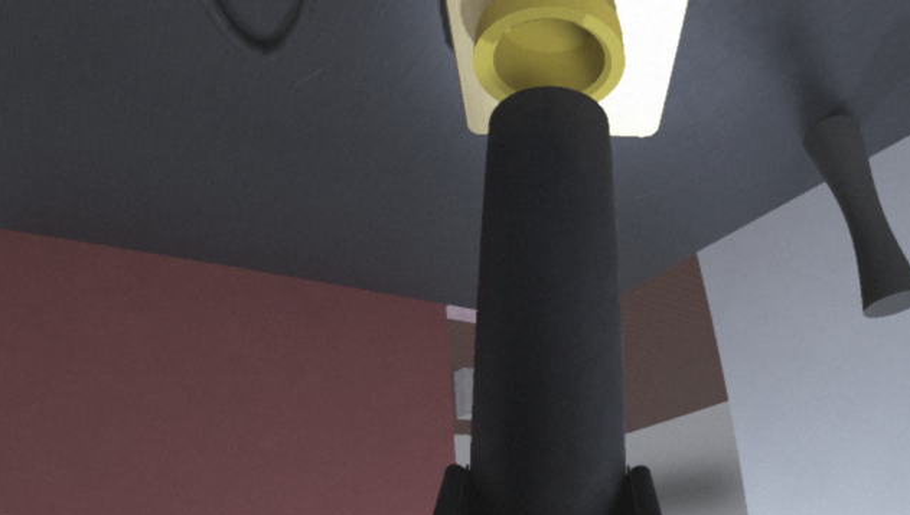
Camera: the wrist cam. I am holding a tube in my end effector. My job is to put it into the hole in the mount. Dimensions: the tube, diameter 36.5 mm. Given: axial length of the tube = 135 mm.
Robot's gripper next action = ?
It's lined up and straight, so guide it straight in.
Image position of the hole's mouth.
(549, 65)
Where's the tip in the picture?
(549, 127)
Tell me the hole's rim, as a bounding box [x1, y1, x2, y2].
[492, 23, 605, 102]
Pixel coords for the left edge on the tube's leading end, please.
(488, 128)
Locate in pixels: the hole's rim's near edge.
(549, 22)
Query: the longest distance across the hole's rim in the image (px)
113
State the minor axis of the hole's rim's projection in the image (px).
79
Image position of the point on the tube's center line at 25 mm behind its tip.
(548, 195)
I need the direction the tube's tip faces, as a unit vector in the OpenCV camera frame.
[0.01, -0.95, 0.33]
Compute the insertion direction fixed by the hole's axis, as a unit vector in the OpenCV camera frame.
[0.01, -0.94, 0.33]
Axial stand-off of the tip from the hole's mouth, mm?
28 mm
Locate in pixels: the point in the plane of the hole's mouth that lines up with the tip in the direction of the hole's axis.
(549, 64)
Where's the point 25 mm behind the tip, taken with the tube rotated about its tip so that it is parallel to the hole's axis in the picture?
(548, 194)
